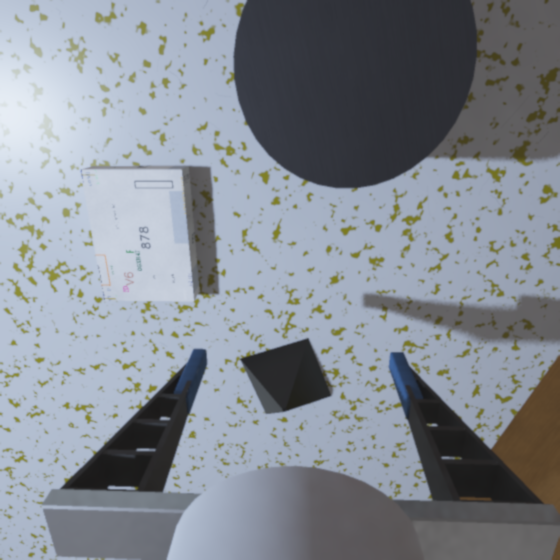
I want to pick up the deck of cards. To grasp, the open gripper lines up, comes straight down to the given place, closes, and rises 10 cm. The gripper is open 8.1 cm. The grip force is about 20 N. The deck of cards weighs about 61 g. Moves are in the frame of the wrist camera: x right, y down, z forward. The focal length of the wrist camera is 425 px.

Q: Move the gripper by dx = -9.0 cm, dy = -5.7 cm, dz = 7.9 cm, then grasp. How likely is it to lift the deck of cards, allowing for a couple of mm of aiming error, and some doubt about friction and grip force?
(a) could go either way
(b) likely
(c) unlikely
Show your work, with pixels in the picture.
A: Open fingertips: (87, 244) and (214, 245)
Their height above the table: 0.3 cm
Way in: clear.
The fingers overlap it by 1.3 cm from their tips.
Width at the pads: 5.7 cm
Once gripped, the pads press on it head-on.
Weight: about 61 g
Center of mass: (144, 235), 0.8 cm horizontally from the middle of where it's gripped
The pads can hold that.
Answer: b
